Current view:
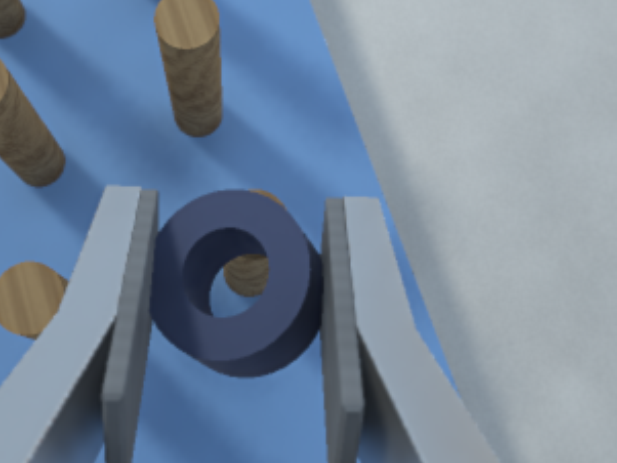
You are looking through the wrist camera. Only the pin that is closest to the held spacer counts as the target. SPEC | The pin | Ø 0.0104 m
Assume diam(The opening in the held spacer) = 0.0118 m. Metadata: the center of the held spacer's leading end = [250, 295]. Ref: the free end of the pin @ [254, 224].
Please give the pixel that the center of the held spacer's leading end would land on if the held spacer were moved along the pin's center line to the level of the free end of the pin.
[249, 298]

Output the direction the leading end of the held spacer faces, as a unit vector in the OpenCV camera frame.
[0.28, 0.47, 0.84]

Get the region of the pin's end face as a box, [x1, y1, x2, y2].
[219, 189, 290, 259]

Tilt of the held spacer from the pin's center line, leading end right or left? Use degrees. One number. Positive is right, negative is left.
17

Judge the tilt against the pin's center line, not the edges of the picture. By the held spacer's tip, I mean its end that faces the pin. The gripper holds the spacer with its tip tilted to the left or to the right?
The tip is tilted to the right.

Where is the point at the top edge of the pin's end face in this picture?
[254, 189]

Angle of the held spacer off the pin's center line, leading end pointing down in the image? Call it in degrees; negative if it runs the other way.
9

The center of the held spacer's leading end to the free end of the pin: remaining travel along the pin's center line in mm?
Hard to tell when looking along the axis: roughly 3 to 18 mm. A look from the side would help.

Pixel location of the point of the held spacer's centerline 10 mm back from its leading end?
[229, 275]

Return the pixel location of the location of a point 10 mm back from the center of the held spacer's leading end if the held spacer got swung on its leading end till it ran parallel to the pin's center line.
[251, 287]

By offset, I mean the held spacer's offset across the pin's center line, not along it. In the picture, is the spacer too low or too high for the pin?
It's too low in the picture.
